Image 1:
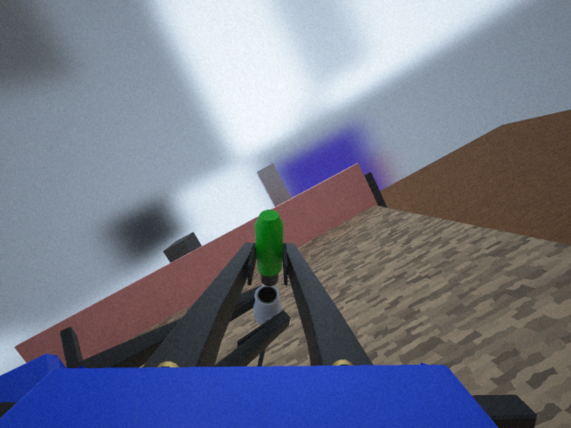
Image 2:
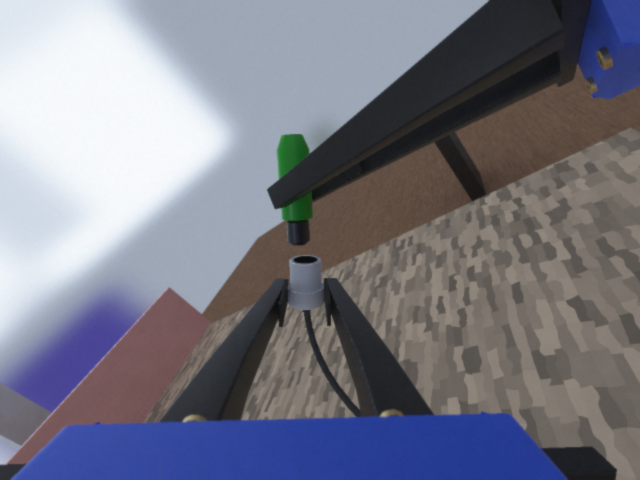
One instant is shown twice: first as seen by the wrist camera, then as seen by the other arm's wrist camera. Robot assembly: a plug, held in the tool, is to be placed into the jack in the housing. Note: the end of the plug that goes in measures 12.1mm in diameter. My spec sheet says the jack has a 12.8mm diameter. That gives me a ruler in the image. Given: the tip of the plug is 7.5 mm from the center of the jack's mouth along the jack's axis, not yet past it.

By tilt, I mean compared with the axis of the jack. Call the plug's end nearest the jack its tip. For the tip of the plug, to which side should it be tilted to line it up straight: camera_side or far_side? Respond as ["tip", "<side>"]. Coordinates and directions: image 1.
["tip", "far_side"]
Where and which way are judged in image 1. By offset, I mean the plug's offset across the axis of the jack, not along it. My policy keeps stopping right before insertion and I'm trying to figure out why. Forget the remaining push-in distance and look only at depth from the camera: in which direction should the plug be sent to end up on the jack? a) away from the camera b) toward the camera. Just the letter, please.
b
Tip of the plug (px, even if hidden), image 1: (269, 281)
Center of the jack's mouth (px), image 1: (267, 294)
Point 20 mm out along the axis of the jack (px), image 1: (266, 275)
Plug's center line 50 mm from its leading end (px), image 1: (269, 222)
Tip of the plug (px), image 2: (299, 243)
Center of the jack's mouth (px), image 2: (305, 259)
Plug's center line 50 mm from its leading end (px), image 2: (292, 146)
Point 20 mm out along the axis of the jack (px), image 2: (304, 222)
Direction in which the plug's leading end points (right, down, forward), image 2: [0.05, 0.97, 0.23]
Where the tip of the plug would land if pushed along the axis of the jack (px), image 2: (299, 257)
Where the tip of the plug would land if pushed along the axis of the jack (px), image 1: (269, 287)
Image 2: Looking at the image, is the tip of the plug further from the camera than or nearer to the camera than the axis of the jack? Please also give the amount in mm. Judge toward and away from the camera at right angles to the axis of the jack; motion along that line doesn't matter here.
Further, 4.7 mm
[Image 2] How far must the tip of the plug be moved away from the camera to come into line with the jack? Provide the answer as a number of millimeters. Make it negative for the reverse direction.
-4.7
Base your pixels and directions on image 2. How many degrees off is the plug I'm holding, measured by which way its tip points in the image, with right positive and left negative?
2.6°
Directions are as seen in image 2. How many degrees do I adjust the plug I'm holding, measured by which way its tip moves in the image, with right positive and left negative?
-2.6°
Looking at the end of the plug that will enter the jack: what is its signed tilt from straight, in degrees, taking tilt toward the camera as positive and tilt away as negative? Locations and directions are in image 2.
2.1°
